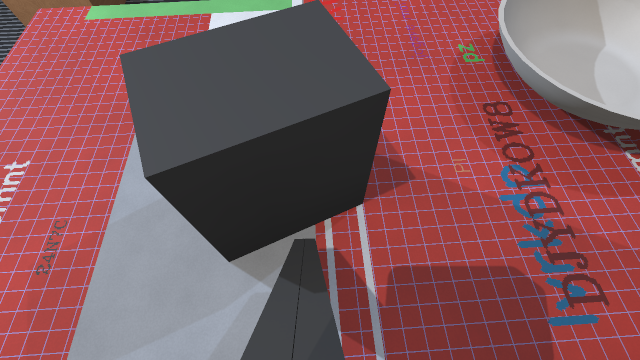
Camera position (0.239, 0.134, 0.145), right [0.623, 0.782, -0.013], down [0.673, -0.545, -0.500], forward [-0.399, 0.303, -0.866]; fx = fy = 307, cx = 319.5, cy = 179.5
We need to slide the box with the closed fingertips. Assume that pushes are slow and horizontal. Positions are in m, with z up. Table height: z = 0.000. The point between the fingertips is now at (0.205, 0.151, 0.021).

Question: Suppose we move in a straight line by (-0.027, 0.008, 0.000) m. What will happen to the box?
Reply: It slides along with almost no turn.

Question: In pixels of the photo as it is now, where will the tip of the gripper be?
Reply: (283, 196)

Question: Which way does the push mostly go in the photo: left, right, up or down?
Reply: up

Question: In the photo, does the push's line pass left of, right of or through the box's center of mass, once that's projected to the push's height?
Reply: Through it
